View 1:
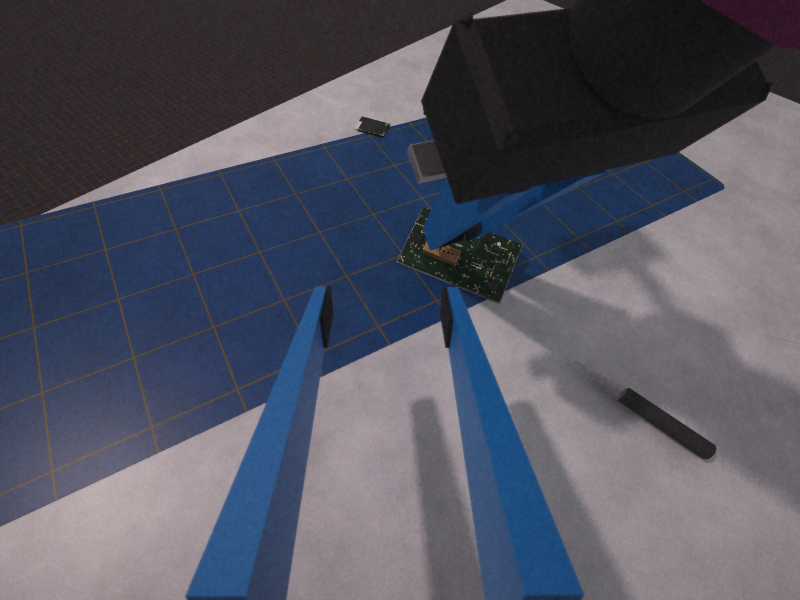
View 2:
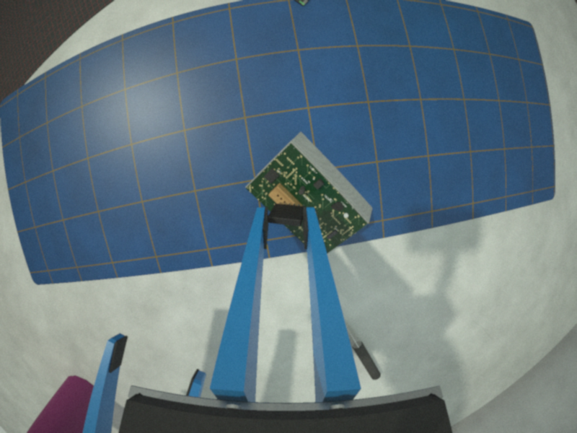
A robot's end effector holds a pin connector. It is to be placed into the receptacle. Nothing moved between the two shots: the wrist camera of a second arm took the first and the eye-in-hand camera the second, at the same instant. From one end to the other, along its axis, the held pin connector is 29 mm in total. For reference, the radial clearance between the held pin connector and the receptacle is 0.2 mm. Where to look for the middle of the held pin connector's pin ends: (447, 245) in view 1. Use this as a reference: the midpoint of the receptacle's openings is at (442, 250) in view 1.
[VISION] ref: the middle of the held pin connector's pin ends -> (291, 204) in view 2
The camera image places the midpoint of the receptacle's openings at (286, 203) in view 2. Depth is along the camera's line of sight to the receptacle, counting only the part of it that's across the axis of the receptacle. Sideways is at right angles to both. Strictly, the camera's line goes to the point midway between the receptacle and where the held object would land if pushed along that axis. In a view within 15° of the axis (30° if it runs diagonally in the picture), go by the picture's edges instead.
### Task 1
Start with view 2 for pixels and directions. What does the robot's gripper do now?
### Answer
Roll the pin connector 43° clockwise, as seen from its tail end. Move the pin connector 0.38 cm left and 0.29 cm away from the camera. Then push it straight in.

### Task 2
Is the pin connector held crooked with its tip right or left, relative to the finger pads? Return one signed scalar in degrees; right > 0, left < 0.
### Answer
11
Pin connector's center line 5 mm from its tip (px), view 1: (447, 243)
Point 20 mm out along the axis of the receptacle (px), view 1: (443, 239)
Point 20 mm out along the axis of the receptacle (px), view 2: (280, 215)
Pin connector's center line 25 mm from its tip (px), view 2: (285, 218)
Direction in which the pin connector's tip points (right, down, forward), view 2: [0.19, -0.43, 0.88]
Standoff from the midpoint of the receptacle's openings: 0.20 cm
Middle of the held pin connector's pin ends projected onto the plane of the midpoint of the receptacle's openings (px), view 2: (292, 203)
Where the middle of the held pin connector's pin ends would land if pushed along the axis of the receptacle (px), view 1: (447, 247)
